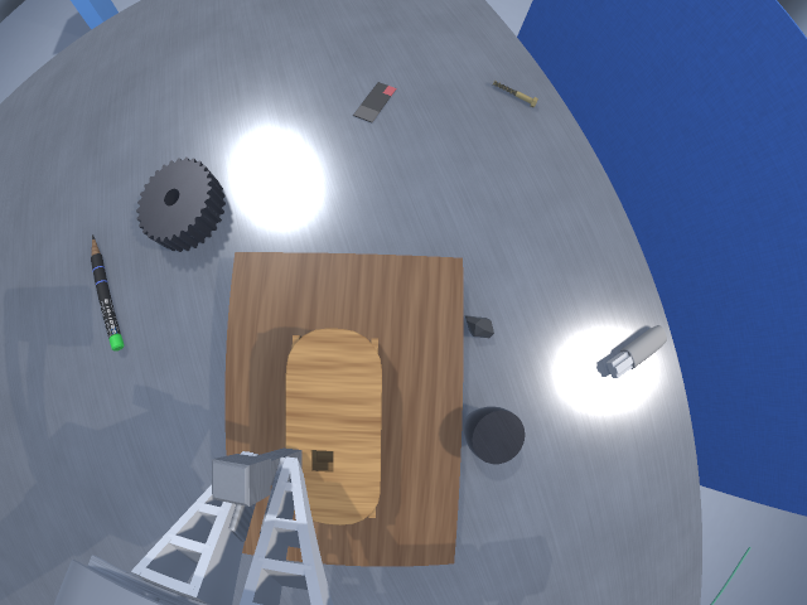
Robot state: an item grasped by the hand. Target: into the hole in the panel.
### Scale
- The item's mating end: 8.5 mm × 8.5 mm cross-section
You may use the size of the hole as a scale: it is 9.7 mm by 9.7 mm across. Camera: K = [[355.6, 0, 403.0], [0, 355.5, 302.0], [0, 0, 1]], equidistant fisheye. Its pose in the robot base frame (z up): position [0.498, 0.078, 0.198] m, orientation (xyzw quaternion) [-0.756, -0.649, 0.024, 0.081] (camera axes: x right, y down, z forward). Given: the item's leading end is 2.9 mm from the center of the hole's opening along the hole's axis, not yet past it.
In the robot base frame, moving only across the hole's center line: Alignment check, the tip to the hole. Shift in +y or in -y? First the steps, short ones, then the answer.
Move right ≈ 12.3 mm, along [0.16, 0.99, 0.00]
Move down in the image ≈ 1.3 mm, along [0.99, -0.16, 0.00]
y: 12.3 × 0.99 + 1.3 × -0.16 = 12.0 mm
Answer: +y

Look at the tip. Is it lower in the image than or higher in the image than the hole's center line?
Higher

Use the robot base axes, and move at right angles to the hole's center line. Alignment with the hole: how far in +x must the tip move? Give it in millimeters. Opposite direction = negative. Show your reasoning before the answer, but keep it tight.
Move right ≈ 12.3 mm, along [0.16, 0.99, 0.00]
Move down in the image ≈ 1.3 mm, along [0.99, -0.16, 0.00]
x: 12.3 × 0.16 + 1.3 × 0.99 = 3.3 mm
Answer: 3.3

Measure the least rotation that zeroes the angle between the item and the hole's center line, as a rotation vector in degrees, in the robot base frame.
[-3, 9, 0]

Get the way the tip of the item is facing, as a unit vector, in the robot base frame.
[0.15, 0.05, -0.99]

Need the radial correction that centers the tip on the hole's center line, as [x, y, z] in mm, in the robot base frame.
[3.2, 12.0, 0.0]

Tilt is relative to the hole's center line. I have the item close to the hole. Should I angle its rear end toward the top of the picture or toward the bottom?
Bottom

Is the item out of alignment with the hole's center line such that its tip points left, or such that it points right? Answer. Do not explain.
Right

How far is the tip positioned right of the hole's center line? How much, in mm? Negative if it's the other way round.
-12.3

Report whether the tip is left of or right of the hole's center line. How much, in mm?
Left, 12.3 mm
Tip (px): (292, 458)
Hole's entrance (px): (322, 461)
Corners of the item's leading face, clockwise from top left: (283, 448), (302, 449), (302, 469), (283, 467)
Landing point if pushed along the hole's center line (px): (294, 456)
